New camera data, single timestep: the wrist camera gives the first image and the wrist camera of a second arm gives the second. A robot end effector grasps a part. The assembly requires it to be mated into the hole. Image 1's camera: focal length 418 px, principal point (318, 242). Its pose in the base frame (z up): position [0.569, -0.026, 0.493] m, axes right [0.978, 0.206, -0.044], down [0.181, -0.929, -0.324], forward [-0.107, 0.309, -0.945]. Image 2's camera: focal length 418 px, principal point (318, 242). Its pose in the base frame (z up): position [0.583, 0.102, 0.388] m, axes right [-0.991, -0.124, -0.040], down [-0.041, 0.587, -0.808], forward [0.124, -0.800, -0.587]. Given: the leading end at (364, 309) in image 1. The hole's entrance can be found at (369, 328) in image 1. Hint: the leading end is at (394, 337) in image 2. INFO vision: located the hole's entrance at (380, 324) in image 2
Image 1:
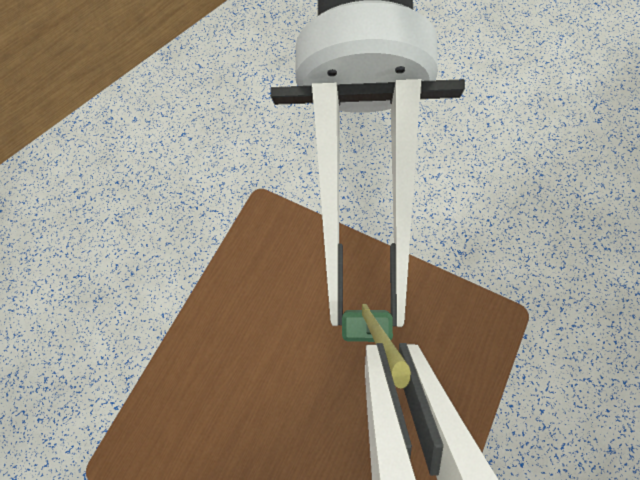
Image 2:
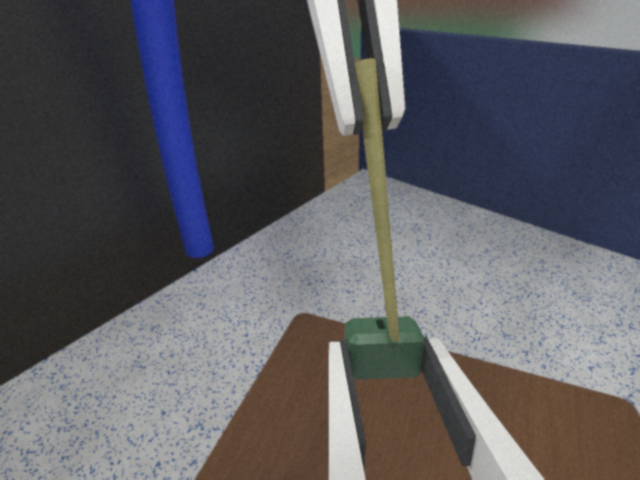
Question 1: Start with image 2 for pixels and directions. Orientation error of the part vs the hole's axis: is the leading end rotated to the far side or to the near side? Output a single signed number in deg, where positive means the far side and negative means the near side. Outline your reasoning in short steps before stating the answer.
If it were straight, the part would be seen about 57° from end-on
It's seen about 64° from end-on
Its rear end leans 64 - 57 = 7° to the far side, so its leading end points to the near side
Final answer: -7

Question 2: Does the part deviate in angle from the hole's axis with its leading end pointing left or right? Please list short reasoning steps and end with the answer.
Leading end at (394, 337)
50 mm back along its center line: (377, 177)
If it were straight, that would be at (405, 179)
The difference has a component of 28.4 px left
At about 3.65 px/mm, that's 28.4 / 3.65 = 7.8 mm
Its rear end leans asin(7.8 / 50) = 9° that way, so its leading end points right
Final answer: Right

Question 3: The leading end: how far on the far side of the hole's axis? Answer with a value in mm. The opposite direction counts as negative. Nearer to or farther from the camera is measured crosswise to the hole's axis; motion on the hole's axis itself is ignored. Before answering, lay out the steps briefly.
Leading end at (394, 337), hole at (380, 324)
Gap along the axis ≈ 0.8 mm
Pushed straight in, it lands at (394, 340)
Its miss has a component of 14.3 px to the near side
Scale that way ≈ 1.71 px/mm
Offset = 14.3 / 1.71 = 8.4 mm
Final answer: -8.4

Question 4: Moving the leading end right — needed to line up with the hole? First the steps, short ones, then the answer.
Leading end at (394, 337), hole at (380, 324)
Gap along the axis ≈ 0.8 mm
Pushed straight in, it lands at (394, 340)
Its miss has a component of 14.4 px right
Scale that way ≈ 3.15 px/mm
Offset = 14.4 / 3.15 = 4.6 mm
Final answer: No
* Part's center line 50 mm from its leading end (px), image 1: (382, 341)
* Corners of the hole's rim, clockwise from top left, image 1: (366, 322), (372, 322), (372, 334), (366, 334)
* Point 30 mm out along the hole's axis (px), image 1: (370, 337)
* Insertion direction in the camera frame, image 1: [0.10, 0.07, 0.99]
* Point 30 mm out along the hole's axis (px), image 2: (385, 240)
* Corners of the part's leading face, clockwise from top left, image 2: (388, 334), (396, 333), (400, 341), (392, 342)
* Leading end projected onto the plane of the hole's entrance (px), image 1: (364, 309)
